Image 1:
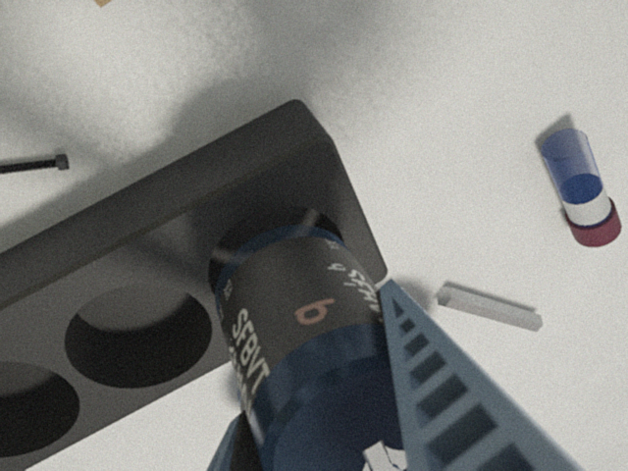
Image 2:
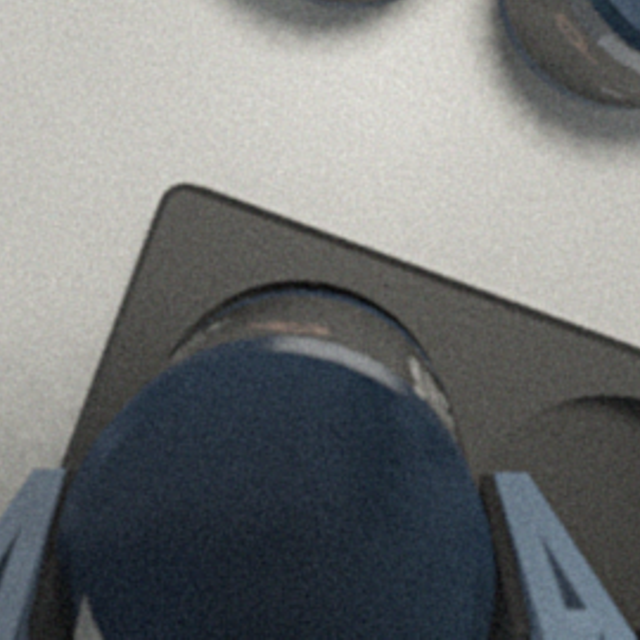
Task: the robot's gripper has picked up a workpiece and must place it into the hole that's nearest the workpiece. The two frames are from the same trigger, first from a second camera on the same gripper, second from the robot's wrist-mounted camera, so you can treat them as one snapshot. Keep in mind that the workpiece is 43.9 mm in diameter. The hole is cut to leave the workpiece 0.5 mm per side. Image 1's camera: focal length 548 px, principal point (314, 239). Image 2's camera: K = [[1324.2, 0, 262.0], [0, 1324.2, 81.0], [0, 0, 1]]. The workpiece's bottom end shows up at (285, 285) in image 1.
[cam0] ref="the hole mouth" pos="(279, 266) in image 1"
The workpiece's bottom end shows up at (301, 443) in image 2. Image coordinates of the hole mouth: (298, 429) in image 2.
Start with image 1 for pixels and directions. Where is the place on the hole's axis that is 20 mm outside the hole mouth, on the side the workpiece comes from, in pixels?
(296, 307)

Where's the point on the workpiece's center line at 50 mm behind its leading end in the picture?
(345, 405)

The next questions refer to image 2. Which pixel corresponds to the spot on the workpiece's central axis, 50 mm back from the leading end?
(277, 547)

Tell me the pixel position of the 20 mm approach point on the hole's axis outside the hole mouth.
(300, 455)

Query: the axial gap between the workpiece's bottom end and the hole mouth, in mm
9.6 mm

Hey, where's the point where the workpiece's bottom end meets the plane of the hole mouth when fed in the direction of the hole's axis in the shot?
(300, 431)

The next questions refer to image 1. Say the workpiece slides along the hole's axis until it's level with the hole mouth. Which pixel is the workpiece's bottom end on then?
(277, 266)

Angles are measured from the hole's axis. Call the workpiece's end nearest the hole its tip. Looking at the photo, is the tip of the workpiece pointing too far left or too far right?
It's pointing too far left.

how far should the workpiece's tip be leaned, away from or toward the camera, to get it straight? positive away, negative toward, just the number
-4°

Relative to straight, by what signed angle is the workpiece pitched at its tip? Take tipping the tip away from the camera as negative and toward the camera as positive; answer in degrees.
-4°
